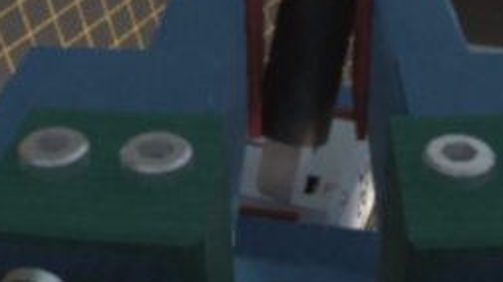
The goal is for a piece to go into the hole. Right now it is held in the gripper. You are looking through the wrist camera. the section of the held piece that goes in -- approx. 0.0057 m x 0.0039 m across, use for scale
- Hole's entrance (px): [294, 181]
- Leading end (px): [278, 196]
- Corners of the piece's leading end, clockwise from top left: [259, 193], [269, 188], [296, 199], [286, 204]
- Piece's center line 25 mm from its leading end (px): [313, 24]
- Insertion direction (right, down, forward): [0.00, 0.94, 0.34]
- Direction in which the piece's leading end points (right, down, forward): [-0.19, 0.98, 0.08]
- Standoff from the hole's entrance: 2.6 mm
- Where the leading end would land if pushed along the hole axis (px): [278, 210]
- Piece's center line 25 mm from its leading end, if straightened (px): [275, 36]
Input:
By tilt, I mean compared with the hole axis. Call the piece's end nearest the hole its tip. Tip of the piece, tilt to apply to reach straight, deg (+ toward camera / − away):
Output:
-15°
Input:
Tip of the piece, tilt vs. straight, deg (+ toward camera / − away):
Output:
15°
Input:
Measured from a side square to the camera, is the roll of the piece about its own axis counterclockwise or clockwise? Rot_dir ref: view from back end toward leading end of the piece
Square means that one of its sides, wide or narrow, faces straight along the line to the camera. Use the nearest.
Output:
Clockwise
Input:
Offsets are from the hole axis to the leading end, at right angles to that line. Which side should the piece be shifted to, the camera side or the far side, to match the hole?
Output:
The far side, 6.9 mm.
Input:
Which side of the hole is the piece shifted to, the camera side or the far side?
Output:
The camera side, 6.9 mm.
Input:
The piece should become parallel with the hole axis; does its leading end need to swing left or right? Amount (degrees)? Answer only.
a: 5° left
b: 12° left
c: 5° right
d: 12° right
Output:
d
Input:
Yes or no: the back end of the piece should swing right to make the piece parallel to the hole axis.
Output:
No
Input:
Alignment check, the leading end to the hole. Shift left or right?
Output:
Right
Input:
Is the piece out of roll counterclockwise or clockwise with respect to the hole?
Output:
Clockwise
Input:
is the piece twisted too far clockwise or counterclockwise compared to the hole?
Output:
clockwise
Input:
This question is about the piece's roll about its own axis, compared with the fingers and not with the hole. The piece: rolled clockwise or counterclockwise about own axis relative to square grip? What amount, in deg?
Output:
Clockwise, 27°
